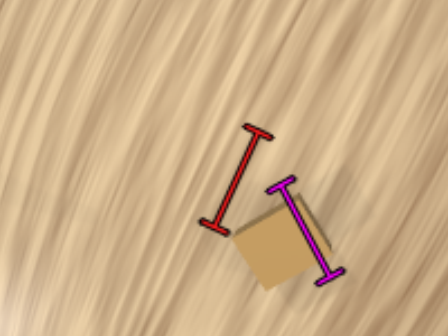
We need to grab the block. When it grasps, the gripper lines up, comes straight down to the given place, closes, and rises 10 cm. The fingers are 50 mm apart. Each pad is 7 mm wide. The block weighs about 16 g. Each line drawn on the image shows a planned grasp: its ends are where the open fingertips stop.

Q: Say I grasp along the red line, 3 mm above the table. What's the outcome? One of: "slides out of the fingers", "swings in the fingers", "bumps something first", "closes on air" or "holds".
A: closes on air
